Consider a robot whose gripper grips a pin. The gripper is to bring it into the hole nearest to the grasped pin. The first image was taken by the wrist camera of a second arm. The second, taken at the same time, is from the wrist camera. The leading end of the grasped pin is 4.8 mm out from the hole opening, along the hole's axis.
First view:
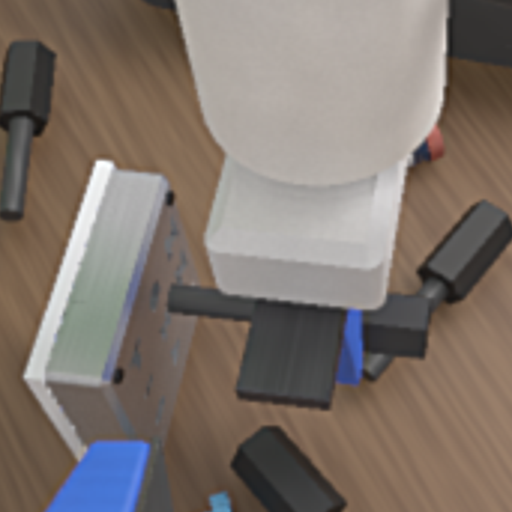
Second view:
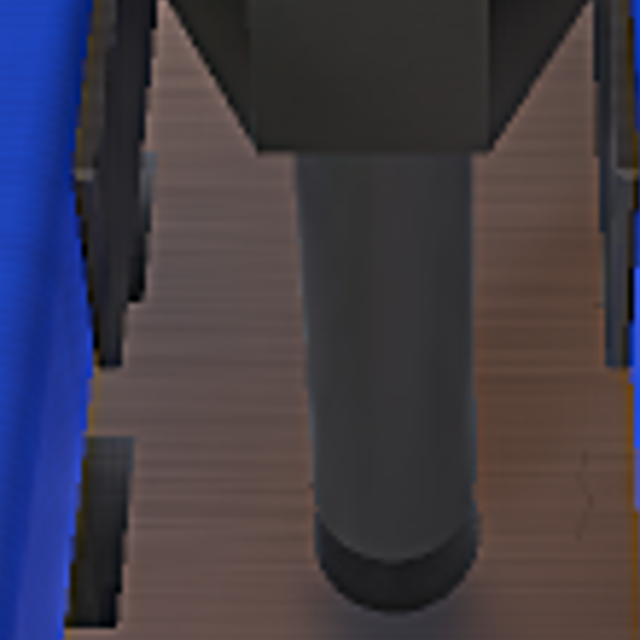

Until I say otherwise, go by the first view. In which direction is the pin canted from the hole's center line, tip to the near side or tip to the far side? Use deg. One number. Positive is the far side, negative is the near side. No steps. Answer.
0
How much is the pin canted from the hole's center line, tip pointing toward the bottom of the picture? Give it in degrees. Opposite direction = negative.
0
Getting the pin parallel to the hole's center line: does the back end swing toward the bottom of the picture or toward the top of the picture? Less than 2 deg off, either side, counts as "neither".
neither
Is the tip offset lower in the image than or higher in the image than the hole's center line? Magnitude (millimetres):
0 mm
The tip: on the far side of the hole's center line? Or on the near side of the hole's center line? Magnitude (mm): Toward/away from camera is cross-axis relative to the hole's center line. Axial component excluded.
0 mm
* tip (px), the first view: (171, 298)
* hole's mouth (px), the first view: (154, 296)
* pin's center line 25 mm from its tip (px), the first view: (257, 308)
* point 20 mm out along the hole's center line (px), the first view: (223, 304)
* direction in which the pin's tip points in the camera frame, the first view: [-0.99, -0.11, 0.06]
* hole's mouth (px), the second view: (396, 529)
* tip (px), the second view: (394, 480)
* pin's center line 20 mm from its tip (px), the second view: (387, 257)
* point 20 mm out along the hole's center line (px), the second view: (390, 314)
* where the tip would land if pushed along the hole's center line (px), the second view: (395, 528)
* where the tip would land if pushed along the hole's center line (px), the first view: (154, 296)
